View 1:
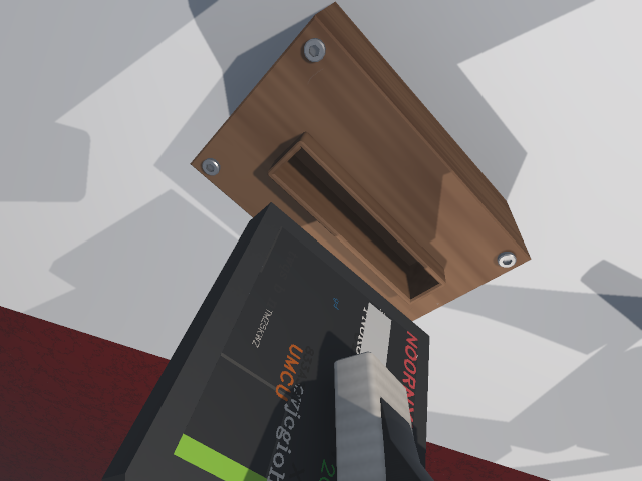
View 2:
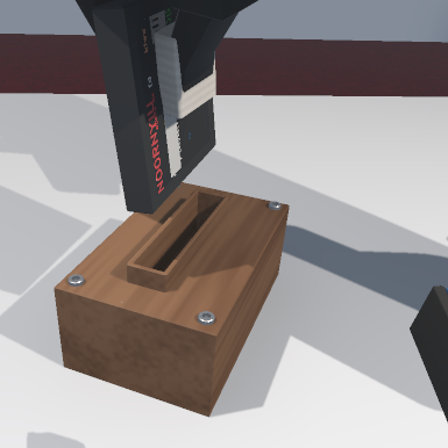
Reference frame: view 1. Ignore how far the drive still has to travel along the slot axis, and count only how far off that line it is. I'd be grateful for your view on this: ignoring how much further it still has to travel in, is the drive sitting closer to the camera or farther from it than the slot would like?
farther
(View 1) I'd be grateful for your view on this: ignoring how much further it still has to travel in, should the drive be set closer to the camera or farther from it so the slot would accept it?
closer
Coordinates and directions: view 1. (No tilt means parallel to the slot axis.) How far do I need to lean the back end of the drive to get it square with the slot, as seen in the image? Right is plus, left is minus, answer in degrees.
3°
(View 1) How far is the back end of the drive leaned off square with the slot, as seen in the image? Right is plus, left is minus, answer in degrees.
-3°
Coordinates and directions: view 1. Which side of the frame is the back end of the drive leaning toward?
Left
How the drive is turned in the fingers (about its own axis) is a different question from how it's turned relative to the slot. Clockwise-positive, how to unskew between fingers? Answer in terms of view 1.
+17°
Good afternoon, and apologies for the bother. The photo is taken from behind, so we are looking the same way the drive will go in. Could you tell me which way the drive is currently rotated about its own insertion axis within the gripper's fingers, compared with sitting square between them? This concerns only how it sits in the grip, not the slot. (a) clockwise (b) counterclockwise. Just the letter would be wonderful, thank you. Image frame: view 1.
b
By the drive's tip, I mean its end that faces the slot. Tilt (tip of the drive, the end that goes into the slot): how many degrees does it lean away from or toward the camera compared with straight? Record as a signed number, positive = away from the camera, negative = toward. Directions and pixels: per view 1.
-7°
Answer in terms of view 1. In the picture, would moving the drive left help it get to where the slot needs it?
No
